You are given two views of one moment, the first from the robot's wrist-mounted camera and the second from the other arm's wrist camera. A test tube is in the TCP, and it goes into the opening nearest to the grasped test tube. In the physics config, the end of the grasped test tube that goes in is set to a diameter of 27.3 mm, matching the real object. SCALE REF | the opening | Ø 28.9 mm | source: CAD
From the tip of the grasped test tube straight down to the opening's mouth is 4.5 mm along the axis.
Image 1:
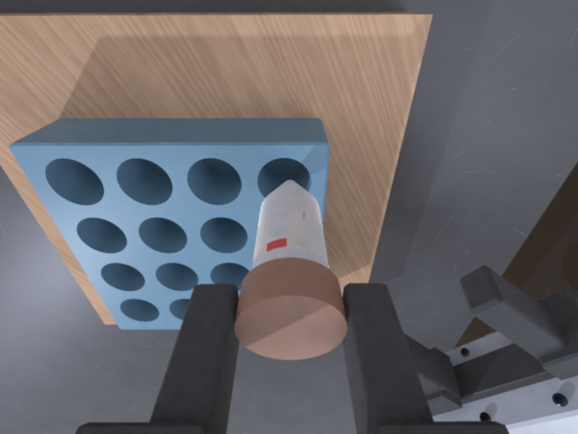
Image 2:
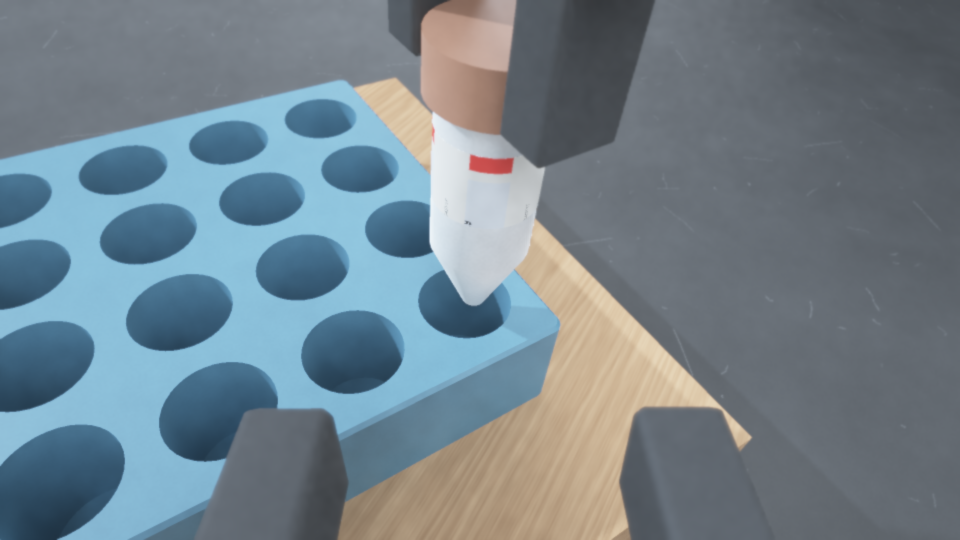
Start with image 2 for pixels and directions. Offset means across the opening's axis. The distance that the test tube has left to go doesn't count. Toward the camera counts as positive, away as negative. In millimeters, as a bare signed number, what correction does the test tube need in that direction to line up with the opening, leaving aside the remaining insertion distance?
-1.9
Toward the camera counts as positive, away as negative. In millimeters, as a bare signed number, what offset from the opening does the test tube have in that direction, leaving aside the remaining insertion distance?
1.9
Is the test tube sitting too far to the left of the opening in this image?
No
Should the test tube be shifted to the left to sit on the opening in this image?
Yes
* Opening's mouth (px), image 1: (284,182)
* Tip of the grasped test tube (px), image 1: (289,185)
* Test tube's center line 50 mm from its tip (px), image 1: (290,252)
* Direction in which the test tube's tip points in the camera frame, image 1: [0.00, -0.60, 0.80]
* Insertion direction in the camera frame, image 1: [0.00, -0.60, 0.80]
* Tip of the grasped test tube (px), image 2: (473,296)
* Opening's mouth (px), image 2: (464,300)
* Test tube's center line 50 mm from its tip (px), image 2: (488,163)
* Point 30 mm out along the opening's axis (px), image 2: (471,230)
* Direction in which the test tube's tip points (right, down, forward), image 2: [-0.08, 0.68, 0.73]
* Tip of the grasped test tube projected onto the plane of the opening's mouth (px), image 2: (472,306)
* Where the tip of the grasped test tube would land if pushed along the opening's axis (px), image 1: (289,181)
